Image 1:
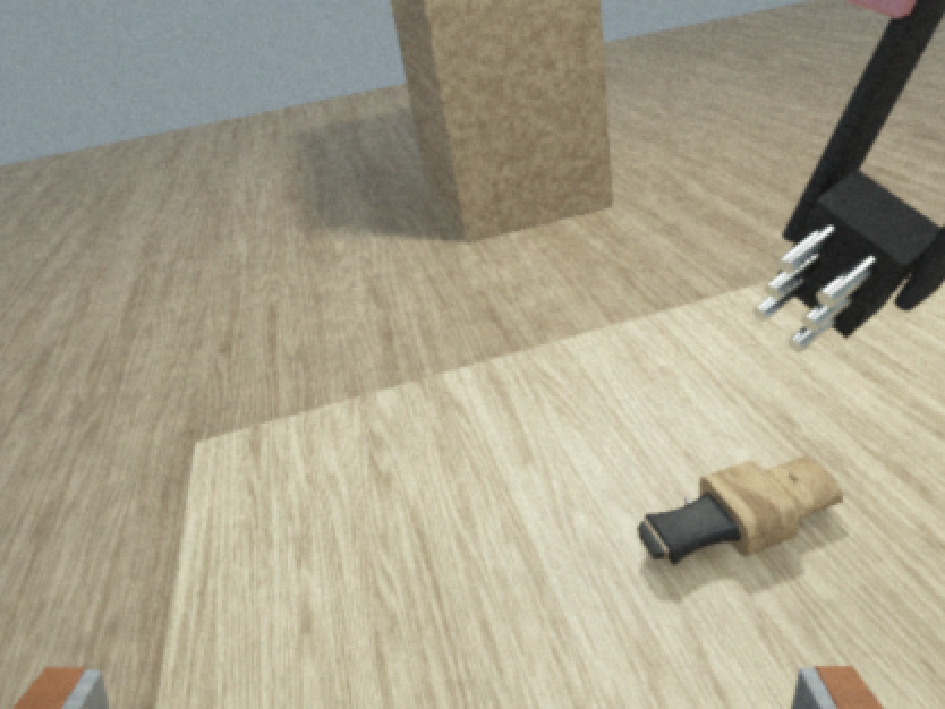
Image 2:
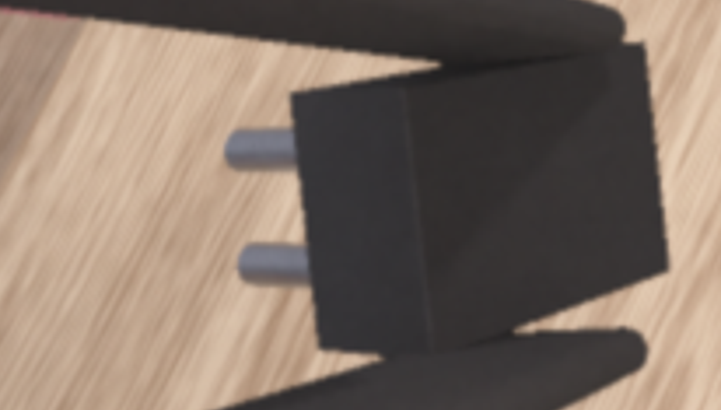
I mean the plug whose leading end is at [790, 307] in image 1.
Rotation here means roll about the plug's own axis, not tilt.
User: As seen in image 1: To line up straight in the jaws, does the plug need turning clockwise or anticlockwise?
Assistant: anticlockwise
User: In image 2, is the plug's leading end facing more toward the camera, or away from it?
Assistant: away
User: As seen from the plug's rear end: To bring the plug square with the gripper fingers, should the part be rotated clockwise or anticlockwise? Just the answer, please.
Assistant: clockwise
